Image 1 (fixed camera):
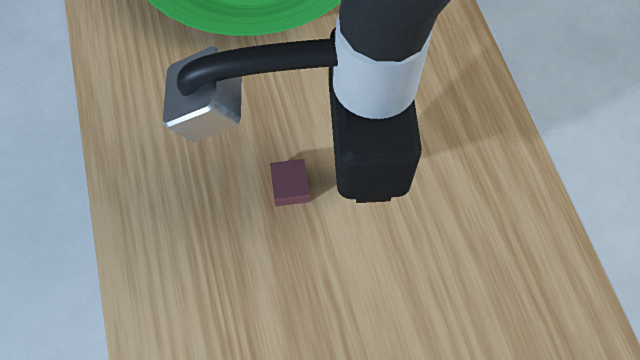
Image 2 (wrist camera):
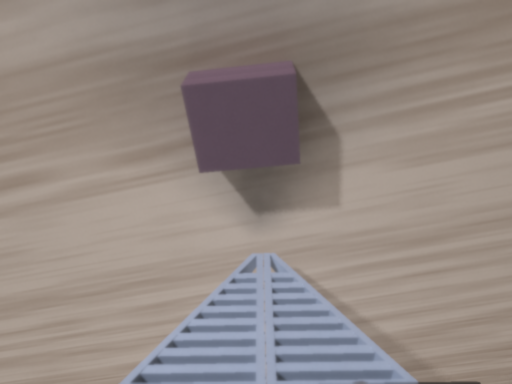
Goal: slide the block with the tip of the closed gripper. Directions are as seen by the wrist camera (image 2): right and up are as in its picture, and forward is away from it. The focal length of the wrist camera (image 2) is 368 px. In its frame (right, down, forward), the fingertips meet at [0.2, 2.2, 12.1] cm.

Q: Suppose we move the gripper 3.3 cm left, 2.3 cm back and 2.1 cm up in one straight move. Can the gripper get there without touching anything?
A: Yes

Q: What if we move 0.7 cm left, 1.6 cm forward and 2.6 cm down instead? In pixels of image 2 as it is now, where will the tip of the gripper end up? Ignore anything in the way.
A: [243, 319]

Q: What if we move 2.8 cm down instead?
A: [263, 345]
